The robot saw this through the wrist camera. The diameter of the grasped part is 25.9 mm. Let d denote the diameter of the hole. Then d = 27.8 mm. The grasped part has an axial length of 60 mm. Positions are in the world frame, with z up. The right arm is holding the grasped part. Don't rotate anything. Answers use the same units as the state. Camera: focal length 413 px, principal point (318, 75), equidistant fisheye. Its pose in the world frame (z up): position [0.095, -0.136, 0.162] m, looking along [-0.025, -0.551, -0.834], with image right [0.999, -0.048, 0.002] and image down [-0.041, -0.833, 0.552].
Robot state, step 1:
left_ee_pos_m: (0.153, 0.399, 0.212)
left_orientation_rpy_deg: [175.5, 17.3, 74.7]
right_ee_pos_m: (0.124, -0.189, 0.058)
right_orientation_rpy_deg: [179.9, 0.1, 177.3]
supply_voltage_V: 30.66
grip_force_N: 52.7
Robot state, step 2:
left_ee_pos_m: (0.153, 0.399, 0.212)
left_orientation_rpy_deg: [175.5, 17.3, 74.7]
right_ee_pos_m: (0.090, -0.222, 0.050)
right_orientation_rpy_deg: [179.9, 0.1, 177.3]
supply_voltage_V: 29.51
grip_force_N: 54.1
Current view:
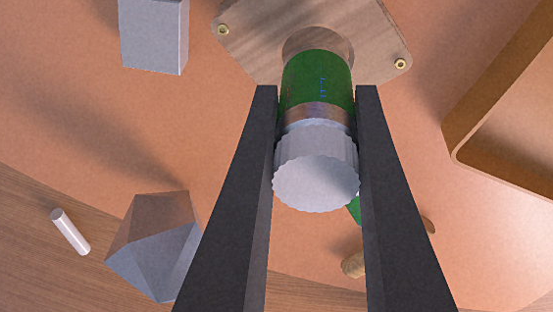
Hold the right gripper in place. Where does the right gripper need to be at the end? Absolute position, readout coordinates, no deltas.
(0.090, -0.222, 0.050)

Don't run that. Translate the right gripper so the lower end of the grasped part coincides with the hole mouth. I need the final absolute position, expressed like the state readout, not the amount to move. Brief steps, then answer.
Now at (0.090, -0.222, 0.050)
Move by (-0.001, 0.000, -0.008)
x: 0.090 - 0.001 = 0.089
y: -0.222 + 0.000 = -0.222
z: 0.050 - 0.008 = 0.042
So: (0.089, -0.222, 0.042)

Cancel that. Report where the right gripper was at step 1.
(0.124, -0.189, 0.058)
